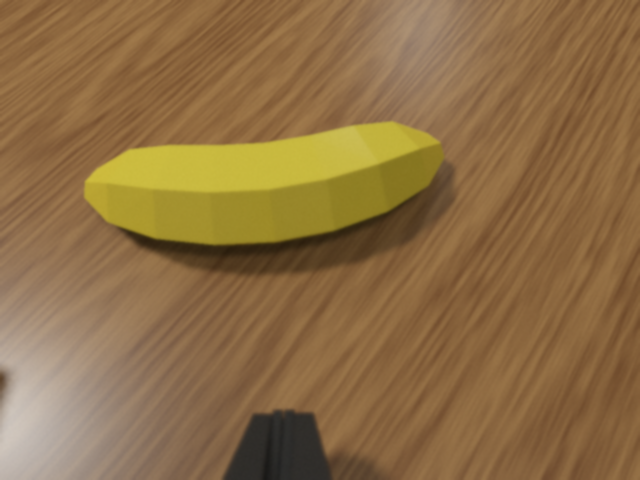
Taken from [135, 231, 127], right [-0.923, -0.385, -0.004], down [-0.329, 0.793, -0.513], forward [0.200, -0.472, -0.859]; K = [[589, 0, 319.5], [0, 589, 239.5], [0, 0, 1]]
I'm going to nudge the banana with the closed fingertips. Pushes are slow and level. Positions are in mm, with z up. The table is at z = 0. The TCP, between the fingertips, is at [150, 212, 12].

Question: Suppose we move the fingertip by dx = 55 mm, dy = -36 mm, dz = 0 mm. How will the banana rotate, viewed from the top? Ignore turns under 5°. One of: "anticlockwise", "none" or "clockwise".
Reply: clockwise
